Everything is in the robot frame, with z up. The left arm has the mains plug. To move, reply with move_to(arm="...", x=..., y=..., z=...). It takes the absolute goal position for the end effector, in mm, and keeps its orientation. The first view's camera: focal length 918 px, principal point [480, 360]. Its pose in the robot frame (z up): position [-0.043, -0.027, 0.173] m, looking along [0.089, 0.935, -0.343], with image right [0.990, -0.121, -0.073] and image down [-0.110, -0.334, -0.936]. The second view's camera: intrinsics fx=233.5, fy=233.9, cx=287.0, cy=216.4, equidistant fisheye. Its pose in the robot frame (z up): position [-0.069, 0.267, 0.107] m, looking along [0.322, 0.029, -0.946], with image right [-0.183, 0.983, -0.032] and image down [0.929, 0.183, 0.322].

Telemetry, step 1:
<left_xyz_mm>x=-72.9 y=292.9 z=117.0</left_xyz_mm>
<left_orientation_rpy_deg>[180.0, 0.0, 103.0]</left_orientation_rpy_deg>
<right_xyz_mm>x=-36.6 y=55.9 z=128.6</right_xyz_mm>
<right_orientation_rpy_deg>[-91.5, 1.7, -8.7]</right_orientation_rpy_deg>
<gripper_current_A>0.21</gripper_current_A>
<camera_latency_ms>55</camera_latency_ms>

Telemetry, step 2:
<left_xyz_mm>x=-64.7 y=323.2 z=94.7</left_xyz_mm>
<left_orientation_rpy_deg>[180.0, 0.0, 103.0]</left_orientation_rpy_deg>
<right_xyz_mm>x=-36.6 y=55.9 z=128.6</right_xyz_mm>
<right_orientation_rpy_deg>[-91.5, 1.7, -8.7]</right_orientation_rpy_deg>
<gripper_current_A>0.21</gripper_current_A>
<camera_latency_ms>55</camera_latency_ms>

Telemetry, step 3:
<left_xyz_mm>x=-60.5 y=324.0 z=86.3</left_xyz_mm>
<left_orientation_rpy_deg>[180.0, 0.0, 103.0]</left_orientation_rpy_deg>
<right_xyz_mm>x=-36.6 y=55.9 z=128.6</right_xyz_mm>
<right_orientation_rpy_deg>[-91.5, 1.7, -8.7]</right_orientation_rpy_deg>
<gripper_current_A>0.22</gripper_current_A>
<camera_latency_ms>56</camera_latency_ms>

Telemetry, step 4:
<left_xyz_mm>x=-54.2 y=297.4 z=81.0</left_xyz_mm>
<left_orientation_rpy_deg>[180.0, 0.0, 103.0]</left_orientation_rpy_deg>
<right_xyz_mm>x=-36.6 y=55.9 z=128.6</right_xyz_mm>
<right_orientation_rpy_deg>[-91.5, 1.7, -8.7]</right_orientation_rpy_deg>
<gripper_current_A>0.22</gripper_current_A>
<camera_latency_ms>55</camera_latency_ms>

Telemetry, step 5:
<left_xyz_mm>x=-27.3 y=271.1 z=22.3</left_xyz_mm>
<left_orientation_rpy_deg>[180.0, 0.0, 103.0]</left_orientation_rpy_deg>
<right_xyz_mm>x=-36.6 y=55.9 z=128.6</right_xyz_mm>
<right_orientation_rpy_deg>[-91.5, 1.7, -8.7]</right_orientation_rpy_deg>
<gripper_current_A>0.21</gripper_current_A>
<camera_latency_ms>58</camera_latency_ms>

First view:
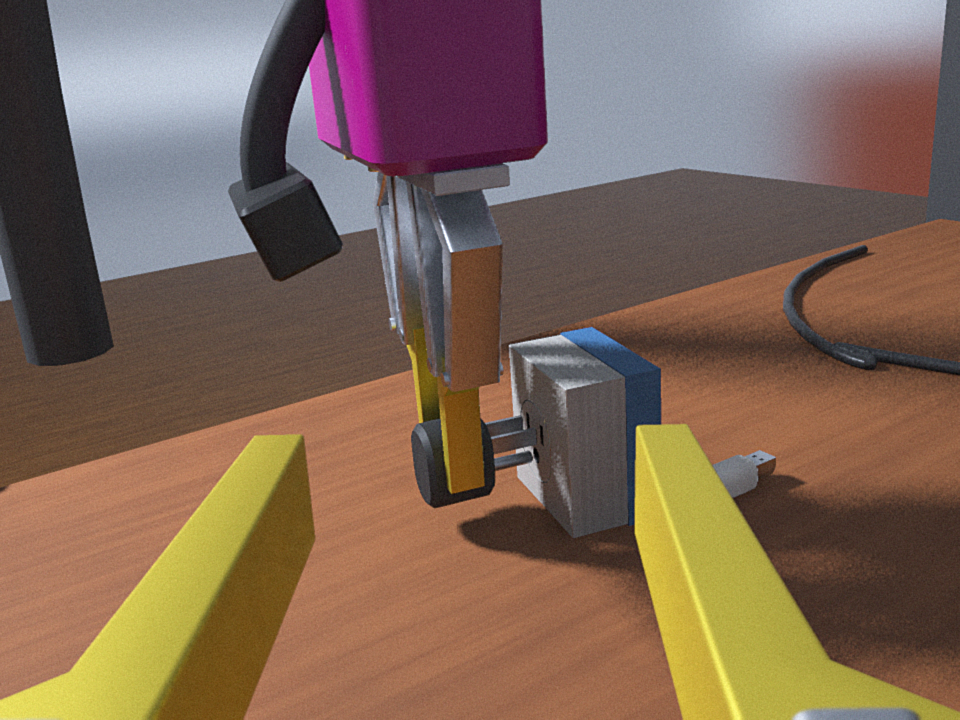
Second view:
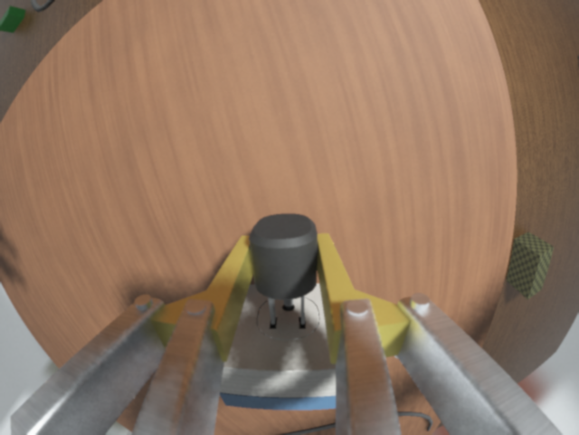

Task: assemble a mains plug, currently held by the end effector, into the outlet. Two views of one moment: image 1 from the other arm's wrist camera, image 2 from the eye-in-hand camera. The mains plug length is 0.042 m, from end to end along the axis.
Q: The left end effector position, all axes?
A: x=-27.3 y=271.1 z=22.3
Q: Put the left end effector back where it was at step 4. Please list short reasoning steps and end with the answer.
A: Now at x=-27.3 y=271.1 z=22.3
Move by x=-26.9 y=26.3 z=58.7
x: -27.3 - 26.9 = -54.2
y: 271.1 + 26.3 = 297.4
z: 22.3 + 58.7 = 81.0
Final answer: move_to(arm="left", x=-54.2, y=297.4, z=81.0)
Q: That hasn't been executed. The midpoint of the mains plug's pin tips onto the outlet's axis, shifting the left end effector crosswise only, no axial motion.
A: move_to(arm="left", x=-27.2, y=270.8, z=22.3)
